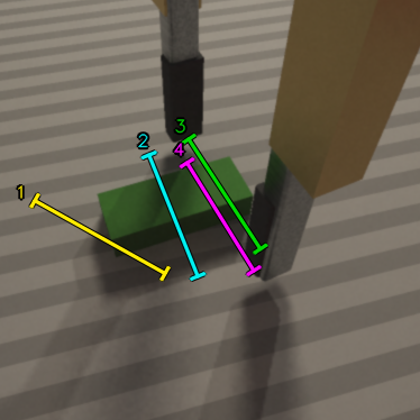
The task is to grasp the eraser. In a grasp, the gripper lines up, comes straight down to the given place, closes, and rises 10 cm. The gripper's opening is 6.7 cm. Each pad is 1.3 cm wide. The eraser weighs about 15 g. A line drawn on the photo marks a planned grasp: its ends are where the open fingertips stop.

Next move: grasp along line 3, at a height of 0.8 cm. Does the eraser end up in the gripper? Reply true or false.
true
